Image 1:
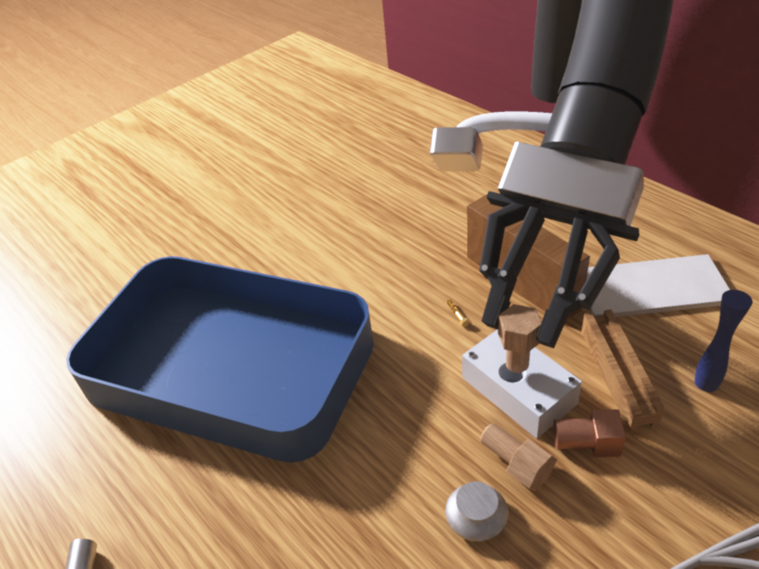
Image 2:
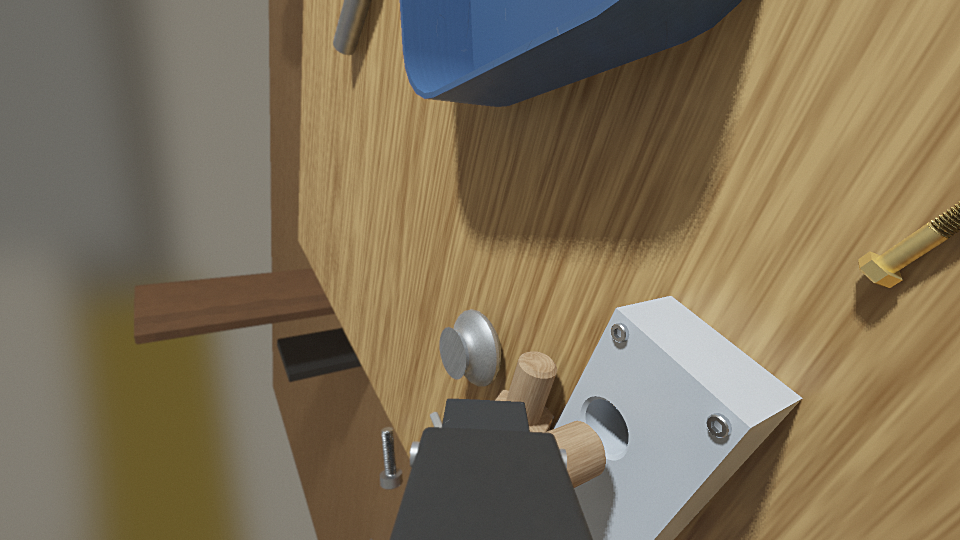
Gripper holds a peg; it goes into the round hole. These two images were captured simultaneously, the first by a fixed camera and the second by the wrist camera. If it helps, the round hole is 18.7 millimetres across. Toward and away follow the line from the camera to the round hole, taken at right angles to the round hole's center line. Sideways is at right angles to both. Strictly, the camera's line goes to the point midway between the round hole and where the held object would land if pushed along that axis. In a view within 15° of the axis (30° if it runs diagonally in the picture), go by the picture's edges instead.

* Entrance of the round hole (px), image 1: (512, 372)
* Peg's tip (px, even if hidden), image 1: (517, 365)
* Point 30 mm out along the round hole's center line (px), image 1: (513, 347)
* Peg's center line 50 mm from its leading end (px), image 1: (520, 321)
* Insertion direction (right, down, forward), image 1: [0.09, 0.72, 0.69]
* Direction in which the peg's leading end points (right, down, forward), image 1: [0.09, 0.72, 0.69]
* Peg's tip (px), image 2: (588, 446)
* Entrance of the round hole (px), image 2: (603, 427)
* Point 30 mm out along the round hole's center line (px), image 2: (535, 456)
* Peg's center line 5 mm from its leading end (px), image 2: (577, 451)
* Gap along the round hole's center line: 8 mm
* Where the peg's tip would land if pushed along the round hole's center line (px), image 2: (606, 438)
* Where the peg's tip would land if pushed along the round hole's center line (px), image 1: (516, 372)
